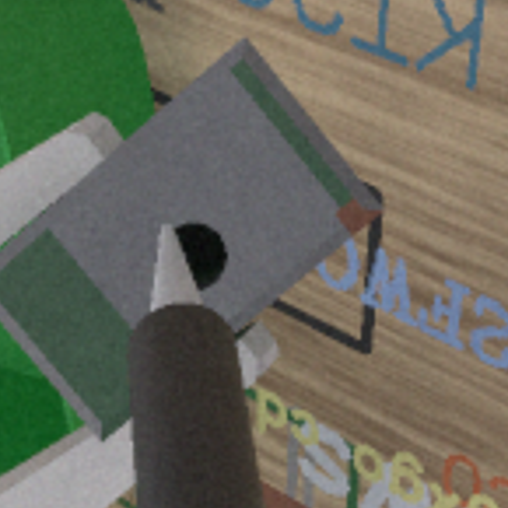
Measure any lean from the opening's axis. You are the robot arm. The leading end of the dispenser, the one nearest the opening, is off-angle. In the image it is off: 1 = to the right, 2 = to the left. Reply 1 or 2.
2
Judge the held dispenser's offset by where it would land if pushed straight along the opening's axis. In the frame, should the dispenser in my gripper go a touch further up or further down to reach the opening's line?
down
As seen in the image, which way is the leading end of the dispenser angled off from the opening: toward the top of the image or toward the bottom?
top
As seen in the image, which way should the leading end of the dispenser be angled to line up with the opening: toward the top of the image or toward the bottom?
bottom
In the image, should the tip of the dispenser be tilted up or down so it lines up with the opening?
down
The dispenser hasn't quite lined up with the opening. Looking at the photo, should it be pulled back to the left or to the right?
It should be pulled back to the right.
